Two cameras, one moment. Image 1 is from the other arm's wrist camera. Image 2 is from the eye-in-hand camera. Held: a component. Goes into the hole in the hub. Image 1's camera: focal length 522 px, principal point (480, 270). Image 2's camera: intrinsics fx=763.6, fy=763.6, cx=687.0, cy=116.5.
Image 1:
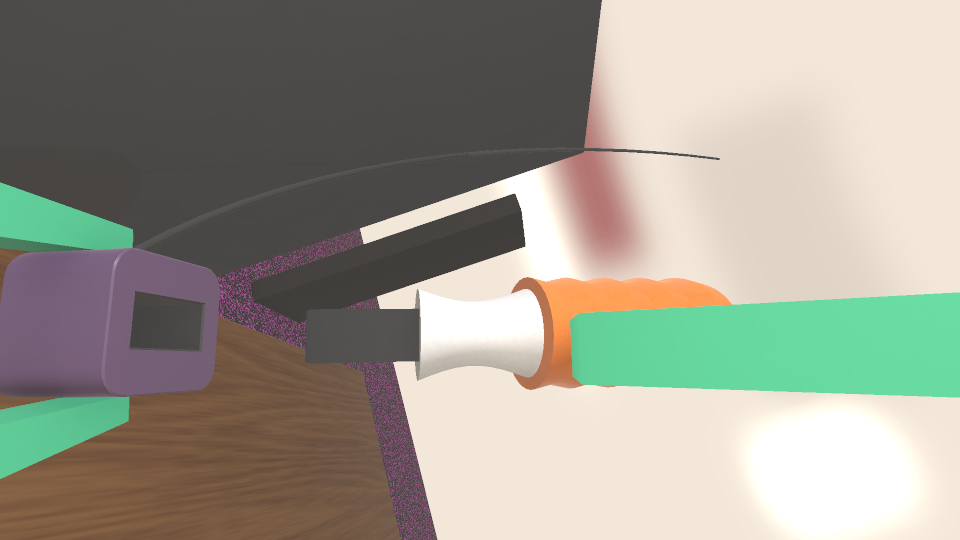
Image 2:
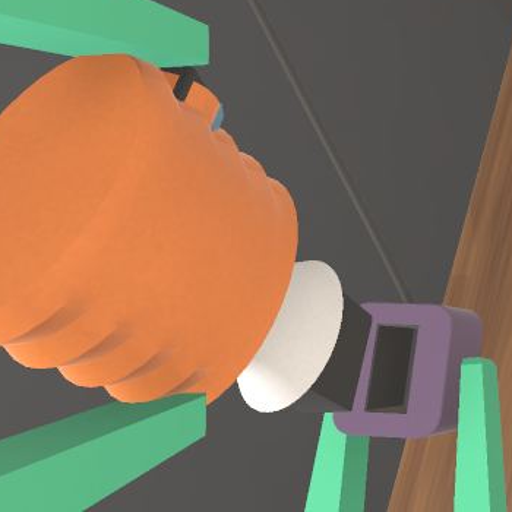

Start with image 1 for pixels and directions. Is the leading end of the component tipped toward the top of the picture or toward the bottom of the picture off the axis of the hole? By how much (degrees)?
1° up
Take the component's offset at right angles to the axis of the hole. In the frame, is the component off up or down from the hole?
down
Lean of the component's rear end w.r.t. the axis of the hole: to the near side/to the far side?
Far side
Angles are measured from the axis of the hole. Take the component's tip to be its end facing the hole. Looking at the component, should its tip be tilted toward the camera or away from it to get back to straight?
away
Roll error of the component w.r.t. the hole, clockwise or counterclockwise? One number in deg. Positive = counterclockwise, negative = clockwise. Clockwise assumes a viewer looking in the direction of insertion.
+4
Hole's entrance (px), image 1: (171, 323)
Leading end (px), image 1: (313, 335)
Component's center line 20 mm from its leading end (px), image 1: (420, 334)
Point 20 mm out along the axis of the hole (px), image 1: (269, 321)
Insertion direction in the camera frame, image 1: [-0.99, 0.04, 0.12]
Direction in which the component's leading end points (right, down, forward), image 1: [-0.99, -0.01, -0.16]
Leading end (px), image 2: (340, 364)
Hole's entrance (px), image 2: (391, 367)
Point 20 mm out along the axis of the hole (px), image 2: (348, 368)
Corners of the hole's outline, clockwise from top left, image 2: (378, 325), (417, 326), (405, 412), (365, 410)
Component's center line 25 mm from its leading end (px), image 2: (274, 321)
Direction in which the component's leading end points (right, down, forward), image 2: [0.08, 0.56, 0.82]
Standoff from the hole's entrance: 28.4 mm
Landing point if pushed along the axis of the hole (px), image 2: (404, 363)
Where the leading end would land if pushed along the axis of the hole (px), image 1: (173, 339)
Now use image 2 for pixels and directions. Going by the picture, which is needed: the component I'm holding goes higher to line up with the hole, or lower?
lower
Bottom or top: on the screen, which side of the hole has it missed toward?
top
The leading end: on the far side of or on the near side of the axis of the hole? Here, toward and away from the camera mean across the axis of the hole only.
Near side
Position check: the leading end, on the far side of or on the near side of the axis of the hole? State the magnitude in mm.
2.9 mm to the near side
